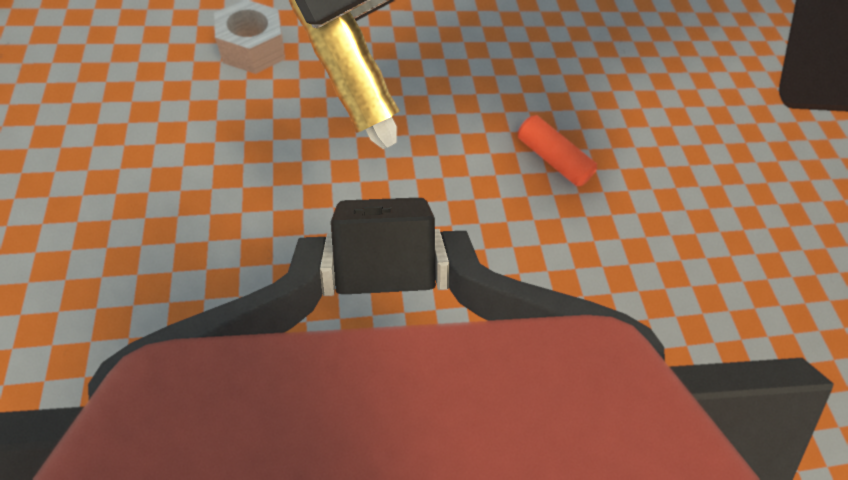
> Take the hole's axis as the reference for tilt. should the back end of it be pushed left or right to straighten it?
right

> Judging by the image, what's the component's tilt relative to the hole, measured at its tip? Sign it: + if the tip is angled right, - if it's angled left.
25°

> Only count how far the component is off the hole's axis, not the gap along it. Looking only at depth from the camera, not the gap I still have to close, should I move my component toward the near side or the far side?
Toward the near side.

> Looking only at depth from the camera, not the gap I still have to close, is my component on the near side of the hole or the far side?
It's on the far side.

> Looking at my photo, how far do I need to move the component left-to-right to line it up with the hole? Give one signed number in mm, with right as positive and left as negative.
-4 mm

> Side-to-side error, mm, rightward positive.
4 mm

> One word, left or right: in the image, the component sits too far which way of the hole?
right
